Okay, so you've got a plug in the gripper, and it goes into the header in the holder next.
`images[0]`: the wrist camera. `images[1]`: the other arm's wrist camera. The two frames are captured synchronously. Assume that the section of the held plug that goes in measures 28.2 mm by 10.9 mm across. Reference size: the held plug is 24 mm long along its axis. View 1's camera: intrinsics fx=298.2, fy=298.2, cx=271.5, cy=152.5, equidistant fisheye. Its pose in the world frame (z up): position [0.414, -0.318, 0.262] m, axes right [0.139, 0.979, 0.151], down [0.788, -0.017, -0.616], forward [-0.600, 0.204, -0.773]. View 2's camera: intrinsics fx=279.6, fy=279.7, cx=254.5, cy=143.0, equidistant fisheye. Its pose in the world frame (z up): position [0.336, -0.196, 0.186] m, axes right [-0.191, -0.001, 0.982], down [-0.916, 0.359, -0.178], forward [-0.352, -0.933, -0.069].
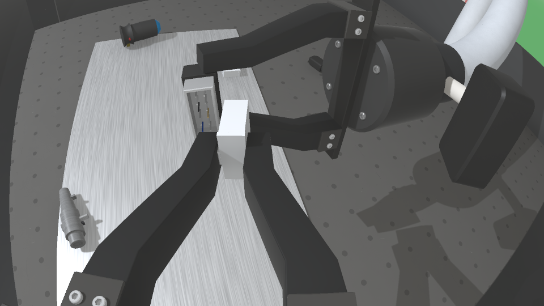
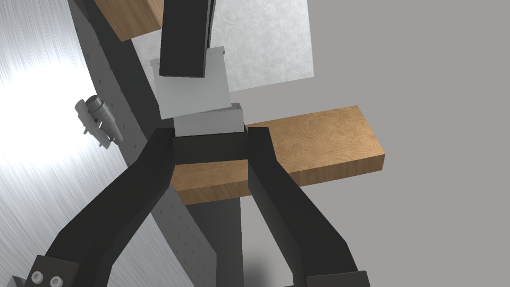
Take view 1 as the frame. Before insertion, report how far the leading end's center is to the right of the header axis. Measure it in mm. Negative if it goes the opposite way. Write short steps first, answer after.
Leading end at (238, 121), header at (203, 116)
Gap along the axis ≈ 2.5 mm
Pushed straight in, it lands at (238, 118)
Its miss has a component of 34.9 px to the right
Scale that way ≈ 2.03 px/mm
Offset = 34.9 / 2.03 = 17.2 mm
Final answer: 17.2
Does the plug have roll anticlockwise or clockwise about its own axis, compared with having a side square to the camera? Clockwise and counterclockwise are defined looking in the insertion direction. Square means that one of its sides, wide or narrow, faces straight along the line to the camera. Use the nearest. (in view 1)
anticlockwise
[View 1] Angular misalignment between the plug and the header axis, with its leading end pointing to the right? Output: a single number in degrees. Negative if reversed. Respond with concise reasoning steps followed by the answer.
Leading end at (238, 121)
20 mm back along its center line: (234, 152)
If it were straight, that would be at (242, 148)
The difference has a component of 7.5 px to the left
At about 2.26 px/mm, that's 7.5 / 2.26 = 3.3 mm
Its back end leans asin(3.3 / 20) = 9° that way, so its leading end points to the right
Final answer: 9
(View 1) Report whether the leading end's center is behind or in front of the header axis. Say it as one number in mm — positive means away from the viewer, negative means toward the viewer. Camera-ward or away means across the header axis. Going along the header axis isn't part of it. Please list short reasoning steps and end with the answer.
View 1: leading end at (238, 121), header at (203, 116)
View 2: leading end at (197, 112), header at (208, 107)
Let g be the gap along the axis, d the offset away from view 1's camera, and s the offset to the right in view 1
s ≈ 17.2 mm
In view 1 it looks 2.1 mm out along the axis: 0.58 g + 0.81 d - 0.08 s = 2.1
In view 2 it looks -1.4 mm out along the axis: 0.97 g + 0.03 d - 0.23 s = -1.4
Solving: g = 2.6 mm, d = 2.5 mm
Final answer: 2.5
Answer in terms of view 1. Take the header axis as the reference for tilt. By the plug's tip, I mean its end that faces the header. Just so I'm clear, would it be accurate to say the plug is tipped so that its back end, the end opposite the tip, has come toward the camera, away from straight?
No
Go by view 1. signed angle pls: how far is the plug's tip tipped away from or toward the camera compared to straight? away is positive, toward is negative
-7°
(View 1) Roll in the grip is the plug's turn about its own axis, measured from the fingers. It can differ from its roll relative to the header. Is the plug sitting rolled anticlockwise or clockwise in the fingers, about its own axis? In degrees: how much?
0°
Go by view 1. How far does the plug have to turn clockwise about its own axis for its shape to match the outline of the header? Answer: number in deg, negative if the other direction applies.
-1
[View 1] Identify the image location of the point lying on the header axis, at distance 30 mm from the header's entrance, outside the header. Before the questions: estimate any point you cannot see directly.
(202, 158)
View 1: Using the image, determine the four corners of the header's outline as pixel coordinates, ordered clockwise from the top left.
(186, 92), (210, 89), (218, 137), (196, 139)
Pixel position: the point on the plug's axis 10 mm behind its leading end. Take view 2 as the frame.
(193, 88)
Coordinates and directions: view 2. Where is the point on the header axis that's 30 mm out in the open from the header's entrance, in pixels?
(204, 43)
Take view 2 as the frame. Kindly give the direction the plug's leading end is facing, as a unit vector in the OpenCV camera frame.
[0.15, 0.97, 0.20]
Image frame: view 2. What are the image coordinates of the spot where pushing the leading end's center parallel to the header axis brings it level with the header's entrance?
(197, 118)
